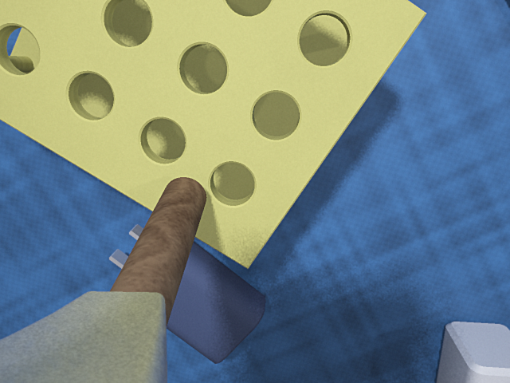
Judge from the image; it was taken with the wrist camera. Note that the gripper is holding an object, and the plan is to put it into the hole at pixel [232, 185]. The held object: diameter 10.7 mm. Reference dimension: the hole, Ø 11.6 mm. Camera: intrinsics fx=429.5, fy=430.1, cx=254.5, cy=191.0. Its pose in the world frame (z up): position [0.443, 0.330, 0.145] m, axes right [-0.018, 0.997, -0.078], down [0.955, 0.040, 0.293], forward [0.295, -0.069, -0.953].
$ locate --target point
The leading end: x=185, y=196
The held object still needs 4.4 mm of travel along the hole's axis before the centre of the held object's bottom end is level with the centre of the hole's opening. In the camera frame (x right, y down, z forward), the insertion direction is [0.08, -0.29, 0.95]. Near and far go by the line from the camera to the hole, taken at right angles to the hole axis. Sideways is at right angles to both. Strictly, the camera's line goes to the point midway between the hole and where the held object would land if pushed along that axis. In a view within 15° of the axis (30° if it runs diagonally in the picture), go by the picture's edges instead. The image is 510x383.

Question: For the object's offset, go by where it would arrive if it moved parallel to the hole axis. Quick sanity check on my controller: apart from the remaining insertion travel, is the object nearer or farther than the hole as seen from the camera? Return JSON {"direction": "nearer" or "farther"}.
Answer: {"direction": "farther"}
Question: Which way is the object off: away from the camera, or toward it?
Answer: away
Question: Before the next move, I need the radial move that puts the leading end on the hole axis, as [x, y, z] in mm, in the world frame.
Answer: [-2.2, 11.3, 0.0]
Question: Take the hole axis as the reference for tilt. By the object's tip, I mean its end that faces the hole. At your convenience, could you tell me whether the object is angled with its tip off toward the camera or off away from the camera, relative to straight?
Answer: Toward
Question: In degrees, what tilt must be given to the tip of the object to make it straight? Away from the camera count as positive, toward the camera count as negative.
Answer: +6°
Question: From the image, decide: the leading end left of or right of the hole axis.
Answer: left
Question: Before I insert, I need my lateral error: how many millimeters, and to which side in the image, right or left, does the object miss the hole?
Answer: 9 mm, left
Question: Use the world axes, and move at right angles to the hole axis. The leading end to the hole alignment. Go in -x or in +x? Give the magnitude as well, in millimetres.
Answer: -x, 2 mm
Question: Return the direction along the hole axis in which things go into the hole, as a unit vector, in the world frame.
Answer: [0.00, 0.00, -1.00]
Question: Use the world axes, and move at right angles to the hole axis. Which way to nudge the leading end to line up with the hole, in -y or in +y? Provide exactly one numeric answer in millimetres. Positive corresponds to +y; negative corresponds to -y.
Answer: 11
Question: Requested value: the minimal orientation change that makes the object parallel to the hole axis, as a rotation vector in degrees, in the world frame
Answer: [2, -9, 0]
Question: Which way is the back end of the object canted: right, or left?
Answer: It's canted right.
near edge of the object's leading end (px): x=195, y=180
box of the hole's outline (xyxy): [210, 163, 254, 206]
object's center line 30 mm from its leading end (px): x=155, y=267
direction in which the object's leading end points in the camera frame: [0.04, -0.43, 0.90]
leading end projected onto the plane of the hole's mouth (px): x=189, y=191
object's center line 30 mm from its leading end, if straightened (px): x=147, y=245
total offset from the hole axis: 11 mm
